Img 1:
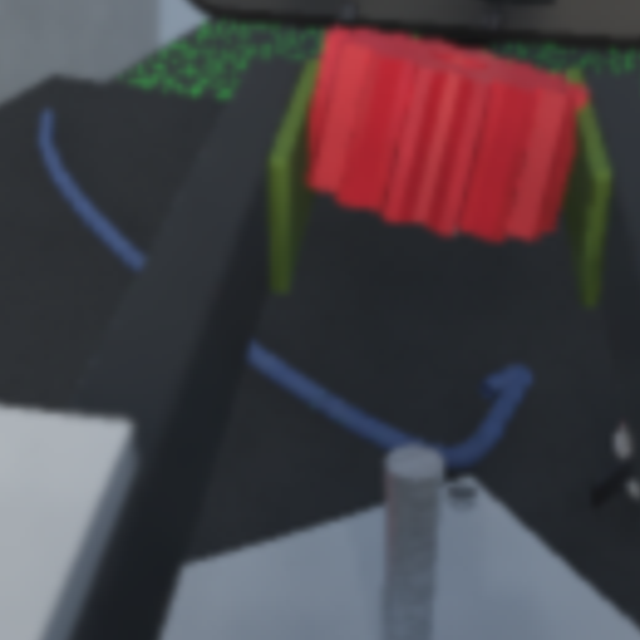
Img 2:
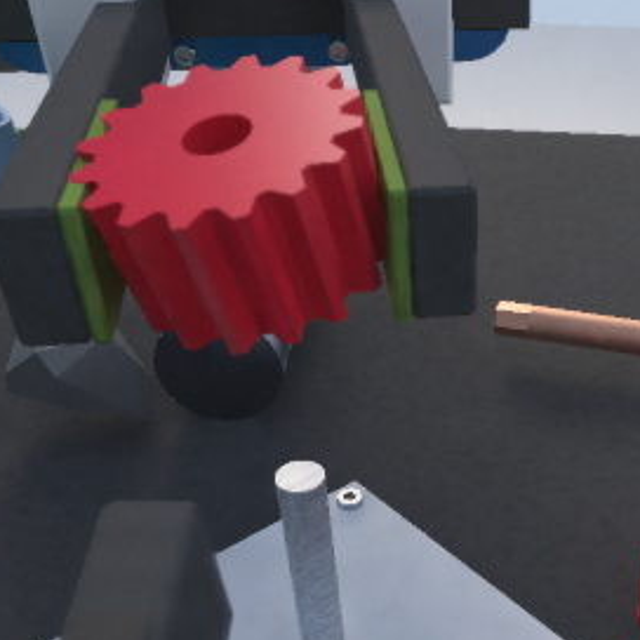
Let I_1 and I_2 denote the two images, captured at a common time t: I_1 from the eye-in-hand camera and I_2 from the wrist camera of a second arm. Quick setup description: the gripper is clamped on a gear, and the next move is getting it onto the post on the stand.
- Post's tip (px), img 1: (414, 462)
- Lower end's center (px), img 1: (426, 196)
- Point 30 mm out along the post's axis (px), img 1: (423, 276)
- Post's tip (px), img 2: (299, 475)
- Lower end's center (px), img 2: (267, 260)
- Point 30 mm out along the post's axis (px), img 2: (276, 307)
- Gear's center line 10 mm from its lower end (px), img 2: (241, 195)
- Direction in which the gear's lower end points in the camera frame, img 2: [0.13, 0.60, 0.79]
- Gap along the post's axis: 39.3 mm
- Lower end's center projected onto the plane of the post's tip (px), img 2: (301, 494)
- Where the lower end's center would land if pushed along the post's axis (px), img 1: (415, 443)
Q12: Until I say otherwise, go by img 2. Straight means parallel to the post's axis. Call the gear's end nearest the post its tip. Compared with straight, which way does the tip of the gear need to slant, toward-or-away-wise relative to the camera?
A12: Toward the camera
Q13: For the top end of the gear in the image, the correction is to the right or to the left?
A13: right
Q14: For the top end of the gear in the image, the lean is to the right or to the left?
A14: left
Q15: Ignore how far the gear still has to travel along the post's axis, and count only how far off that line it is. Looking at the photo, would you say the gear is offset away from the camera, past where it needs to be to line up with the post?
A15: No
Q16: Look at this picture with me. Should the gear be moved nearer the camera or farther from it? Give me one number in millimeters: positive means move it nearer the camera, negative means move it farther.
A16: -4.6 mm
